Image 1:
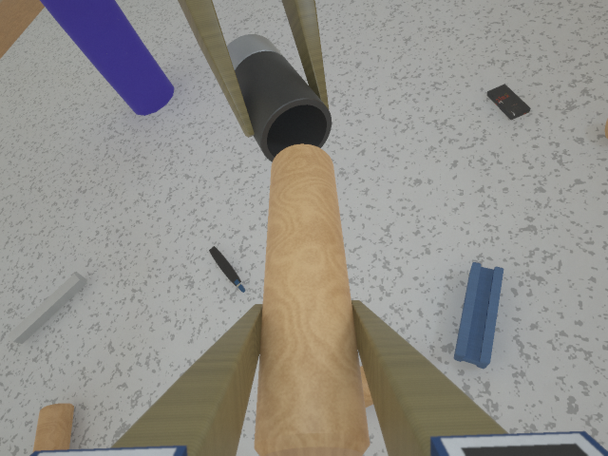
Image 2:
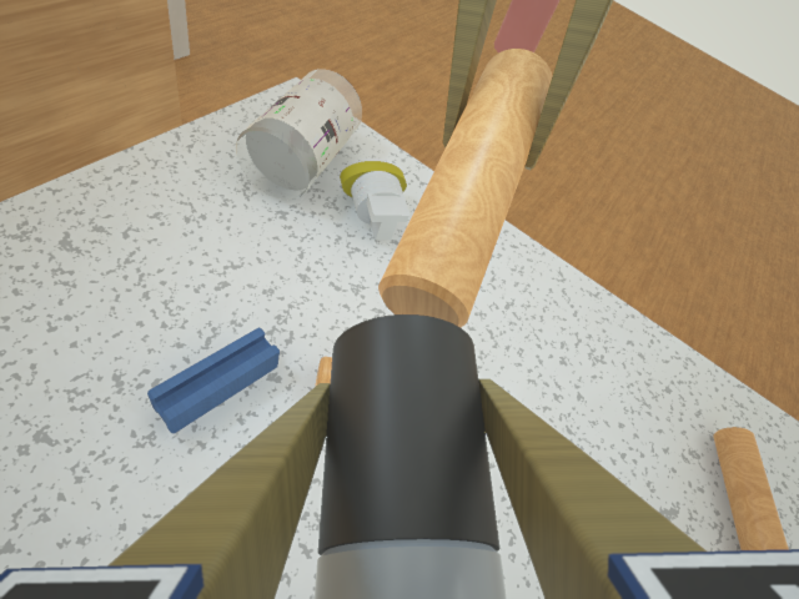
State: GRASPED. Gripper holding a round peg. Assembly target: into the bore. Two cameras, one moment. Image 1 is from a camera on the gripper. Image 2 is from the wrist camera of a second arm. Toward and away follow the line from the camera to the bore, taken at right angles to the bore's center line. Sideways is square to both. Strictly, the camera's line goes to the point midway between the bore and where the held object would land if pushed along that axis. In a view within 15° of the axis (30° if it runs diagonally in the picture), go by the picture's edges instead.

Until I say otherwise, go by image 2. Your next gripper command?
Tilt the round peg's rear end 23.1° to the left and 5.3° away from the viewer, pivoting on its leading end. Move the round peg 0.0046 m to the left and 0.0048 m toward the viewer. Then guide it straight in.
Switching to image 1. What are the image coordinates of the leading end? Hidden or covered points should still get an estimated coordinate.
(302, 167)
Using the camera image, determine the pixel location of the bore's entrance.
(297, 134)
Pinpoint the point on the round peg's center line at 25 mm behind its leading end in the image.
(303, 209)
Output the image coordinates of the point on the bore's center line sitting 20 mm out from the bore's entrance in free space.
(317, 163)
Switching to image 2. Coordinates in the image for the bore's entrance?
(403, 351)
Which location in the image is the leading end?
(419, 310)
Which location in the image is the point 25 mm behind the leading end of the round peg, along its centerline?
(449, 240)
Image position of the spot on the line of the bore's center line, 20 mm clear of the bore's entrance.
(401, 286)
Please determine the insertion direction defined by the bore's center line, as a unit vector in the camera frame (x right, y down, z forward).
[0.02, 0.82, -0.58]
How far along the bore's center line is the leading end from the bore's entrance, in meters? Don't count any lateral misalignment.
0.0153 m
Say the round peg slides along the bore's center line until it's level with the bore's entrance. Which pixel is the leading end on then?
(422, 360)
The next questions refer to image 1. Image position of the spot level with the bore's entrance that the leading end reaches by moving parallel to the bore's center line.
(288, 146)
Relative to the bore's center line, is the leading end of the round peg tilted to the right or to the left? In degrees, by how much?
18.5° right
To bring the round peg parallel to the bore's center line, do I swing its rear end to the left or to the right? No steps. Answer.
right
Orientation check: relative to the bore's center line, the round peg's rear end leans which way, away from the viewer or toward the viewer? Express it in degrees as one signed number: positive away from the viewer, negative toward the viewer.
-15.0
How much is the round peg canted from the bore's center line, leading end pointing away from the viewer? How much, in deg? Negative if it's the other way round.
15.0
